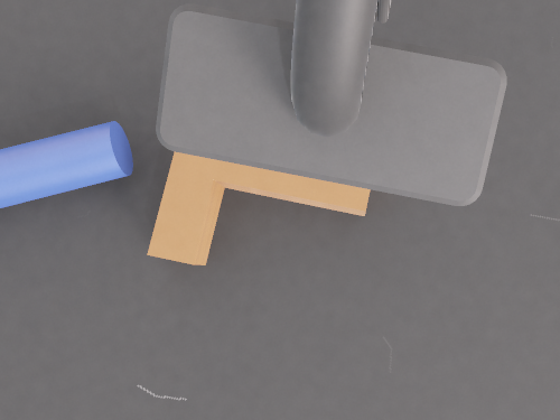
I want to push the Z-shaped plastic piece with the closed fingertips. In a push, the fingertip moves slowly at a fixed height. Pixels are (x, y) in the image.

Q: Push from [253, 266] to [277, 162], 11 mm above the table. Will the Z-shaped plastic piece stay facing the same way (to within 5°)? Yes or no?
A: Yes
